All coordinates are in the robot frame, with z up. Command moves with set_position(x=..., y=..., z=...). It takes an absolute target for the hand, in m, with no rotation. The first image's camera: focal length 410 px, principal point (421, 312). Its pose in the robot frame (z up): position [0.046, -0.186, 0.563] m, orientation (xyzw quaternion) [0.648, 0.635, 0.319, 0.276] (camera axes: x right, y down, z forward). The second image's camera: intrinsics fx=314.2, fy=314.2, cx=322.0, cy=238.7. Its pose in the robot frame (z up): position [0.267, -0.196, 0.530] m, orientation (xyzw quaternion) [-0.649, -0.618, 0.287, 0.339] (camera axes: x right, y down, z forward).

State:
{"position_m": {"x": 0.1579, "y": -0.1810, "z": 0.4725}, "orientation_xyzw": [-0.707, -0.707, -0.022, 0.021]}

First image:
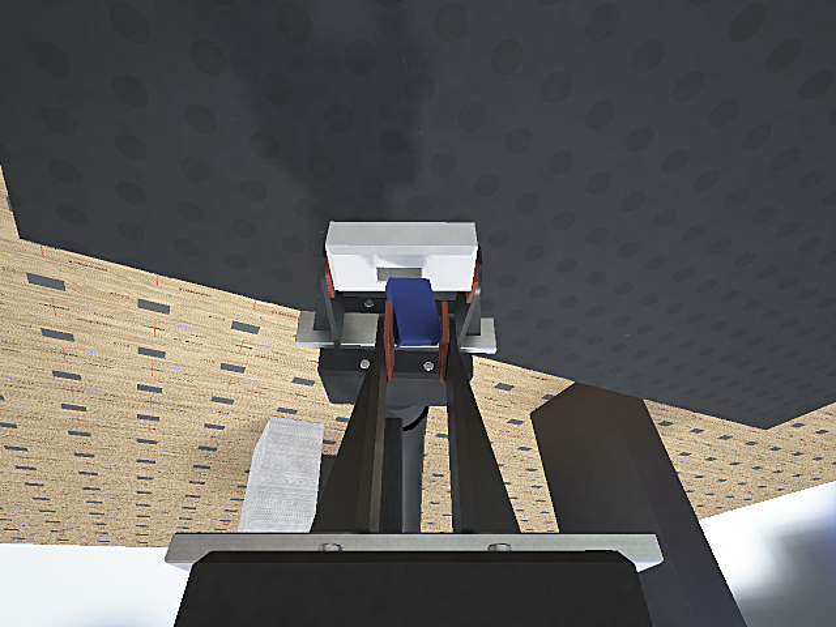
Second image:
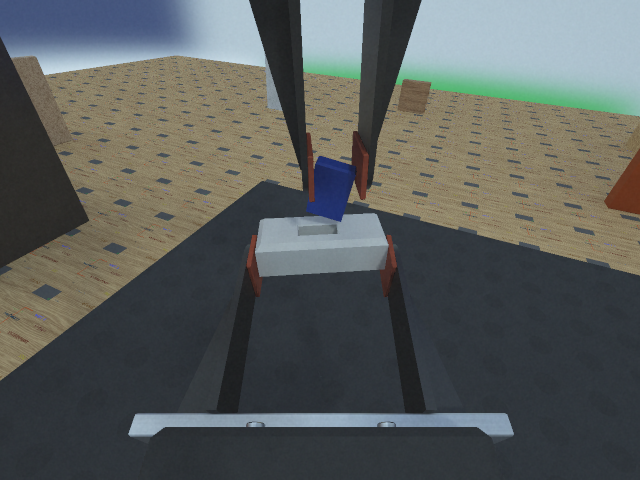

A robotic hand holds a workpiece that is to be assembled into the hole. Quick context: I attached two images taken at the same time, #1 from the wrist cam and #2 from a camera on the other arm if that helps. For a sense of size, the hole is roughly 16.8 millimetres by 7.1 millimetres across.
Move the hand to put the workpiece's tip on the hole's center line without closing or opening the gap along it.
set_position(x=0.1607, y=-0.1842, z=0.4723)

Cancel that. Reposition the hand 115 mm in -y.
set_position(x=0.1579, y=-0.2960, z=0.4725)
